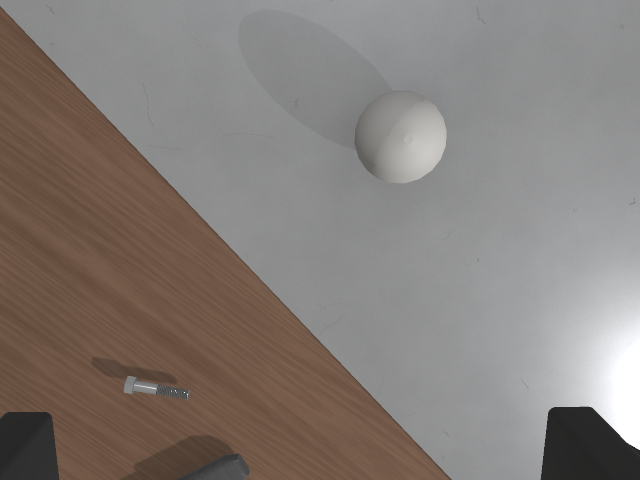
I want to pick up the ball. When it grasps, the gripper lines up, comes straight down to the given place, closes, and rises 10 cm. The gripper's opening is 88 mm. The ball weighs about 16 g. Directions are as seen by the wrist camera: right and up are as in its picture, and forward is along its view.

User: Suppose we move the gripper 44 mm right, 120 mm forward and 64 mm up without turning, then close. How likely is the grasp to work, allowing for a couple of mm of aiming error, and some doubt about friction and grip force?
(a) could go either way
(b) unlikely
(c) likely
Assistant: a

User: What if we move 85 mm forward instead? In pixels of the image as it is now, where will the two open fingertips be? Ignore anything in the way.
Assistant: (180, 356) and (440, 354)

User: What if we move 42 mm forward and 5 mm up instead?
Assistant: (137, 370) and (475, 368)

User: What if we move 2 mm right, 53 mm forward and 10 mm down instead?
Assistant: (158, 416) and (472, 413)

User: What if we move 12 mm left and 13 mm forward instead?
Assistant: (32, 431) and (461, 427)
